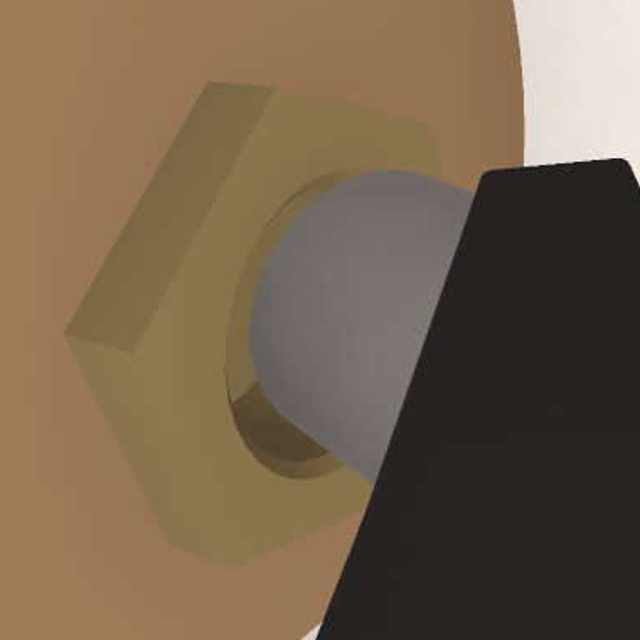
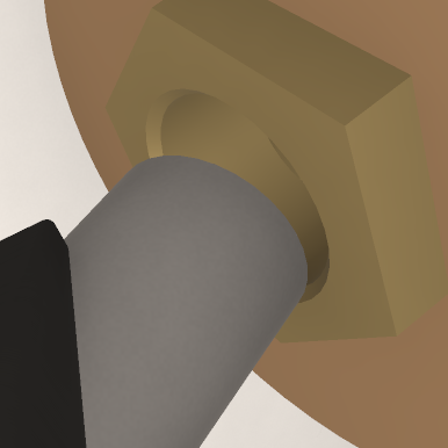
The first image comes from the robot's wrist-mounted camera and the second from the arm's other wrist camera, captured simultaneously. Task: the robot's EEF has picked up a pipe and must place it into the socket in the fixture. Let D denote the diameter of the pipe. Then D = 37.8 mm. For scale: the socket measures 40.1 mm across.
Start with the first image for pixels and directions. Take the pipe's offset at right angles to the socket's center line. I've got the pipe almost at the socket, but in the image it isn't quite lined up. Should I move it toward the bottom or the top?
bottom
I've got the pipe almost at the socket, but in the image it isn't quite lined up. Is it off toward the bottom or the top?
top
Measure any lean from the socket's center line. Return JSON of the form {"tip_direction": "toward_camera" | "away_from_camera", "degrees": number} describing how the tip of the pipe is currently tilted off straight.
{"tip_direction": "away_from_camera", "degrees": 15}
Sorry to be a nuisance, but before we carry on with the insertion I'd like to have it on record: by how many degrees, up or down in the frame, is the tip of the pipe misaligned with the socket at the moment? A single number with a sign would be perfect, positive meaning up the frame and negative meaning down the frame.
+11°
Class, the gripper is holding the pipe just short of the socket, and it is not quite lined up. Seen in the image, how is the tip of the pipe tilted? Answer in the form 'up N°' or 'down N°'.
up 11°
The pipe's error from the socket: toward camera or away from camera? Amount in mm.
Toward camera, 2.6 mm.
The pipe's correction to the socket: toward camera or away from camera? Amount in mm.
Away from camera, 2.6 mm.
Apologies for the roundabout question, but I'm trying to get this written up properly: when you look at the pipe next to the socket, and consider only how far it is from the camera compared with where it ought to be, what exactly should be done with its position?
Move it farther from the camera
